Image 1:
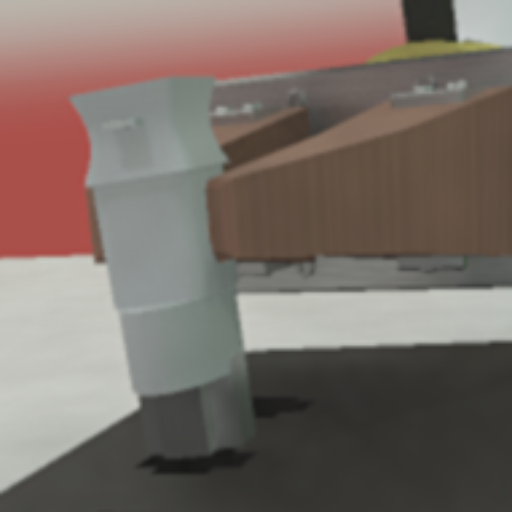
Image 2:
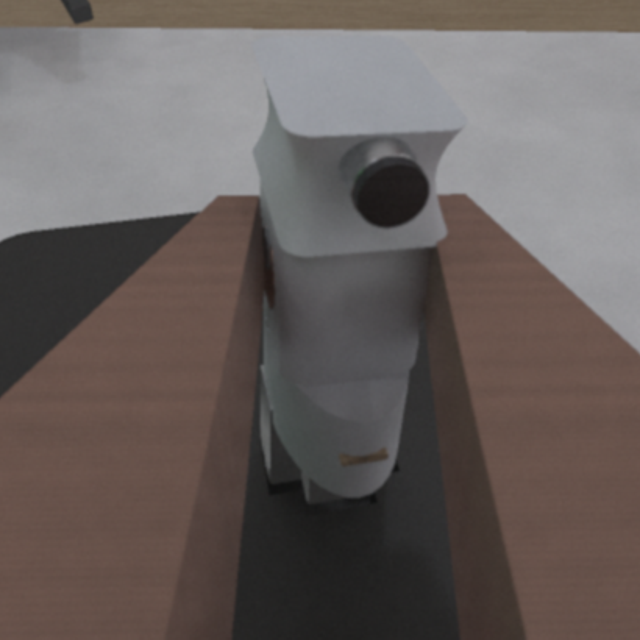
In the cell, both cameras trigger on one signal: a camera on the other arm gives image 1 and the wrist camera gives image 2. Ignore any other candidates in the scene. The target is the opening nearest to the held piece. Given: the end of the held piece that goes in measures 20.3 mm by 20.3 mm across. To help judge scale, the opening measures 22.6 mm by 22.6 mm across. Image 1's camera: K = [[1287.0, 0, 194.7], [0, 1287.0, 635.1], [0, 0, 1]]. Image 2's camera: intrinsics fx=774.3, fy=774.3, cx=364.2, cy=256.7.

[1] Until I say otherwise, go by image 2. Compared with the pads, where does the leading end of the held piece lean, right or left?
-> Left
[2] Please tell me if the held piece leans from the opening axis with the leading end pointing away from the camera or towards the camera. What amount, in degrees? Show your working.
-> If it were straight, the held piece would be seen about 39° from end-on
It's seen about 40° from end-on
Its back end leans 40 - 39 = 1° away from the camera, so its leading end points towards the camera
Answer: Towards, 1 degree
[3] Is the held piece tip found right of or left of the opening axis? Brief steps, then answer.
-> Leading end at [323, 453], opening at [328, 455]
Gap along the axis ≈ 2.6 mm
Pushed straight in, it lands at [324, 463]
Its miss has a component of 4.8 px left
Scale that way ≈ 5.76 px/mm
Offset = 4.8 / 5.76 = 0.8 mm
Answer: Left
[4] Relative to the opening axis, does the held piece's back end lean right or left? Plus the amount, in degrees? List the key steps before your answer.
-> Leading end at [323, 453]
50 mm back along its center line: [342, 204]
If it were straight, that would be at [316, 207]
The difference has a component of 26.7 px right
At about 7.52 px/mm, that's 26.7 / 7.52 = 3.6 mm
Its back end leans asin(3.6 / 50) = 4° that way, so its leading end points left
Answer: Right, 4 degrees
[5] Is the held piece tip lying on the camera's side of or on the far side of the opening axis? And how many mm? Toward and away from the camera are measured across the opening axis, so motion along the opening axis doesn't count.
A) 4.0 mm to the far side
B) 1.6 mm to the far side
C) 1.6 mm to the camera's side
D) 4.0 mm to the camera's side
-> C
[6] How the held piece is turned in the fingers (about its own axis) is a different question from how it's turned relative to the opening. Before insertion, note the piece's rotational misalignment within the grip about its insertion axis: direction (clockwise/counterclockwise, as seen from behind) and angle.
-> Counterclockwise, 13°
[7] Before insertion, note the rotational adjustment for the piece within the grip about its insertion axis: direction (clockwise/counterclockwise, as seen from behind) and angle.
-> Clockwise, 13°
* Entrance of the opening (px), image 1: [196, 459]
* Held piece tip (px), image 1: [202, 445]
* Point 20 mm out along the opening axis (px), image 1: [187, 360]
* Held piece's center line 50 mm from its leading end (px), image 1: [160, 187]
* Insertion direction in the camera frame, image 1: [0.09, 0.93, 0.37]
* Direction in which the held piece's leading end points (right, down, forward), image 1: [0.16, 0.93, 0.34]
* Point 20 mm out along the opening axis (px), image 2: [326, 374]
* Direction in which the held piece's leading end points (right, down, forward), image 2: [-0.08, 0.81, 0.58]
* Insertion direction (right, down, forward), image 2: [-0.01, 0.80, 0.60]
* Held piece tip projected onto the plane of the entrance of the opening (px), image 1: [203, 457]
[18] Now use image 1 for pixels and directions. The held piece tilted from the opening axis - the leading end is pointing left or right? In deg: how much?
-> Right, 4 degrees
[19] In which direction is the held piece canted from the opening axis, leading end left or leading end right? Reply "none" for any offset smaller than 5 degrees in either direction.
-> none
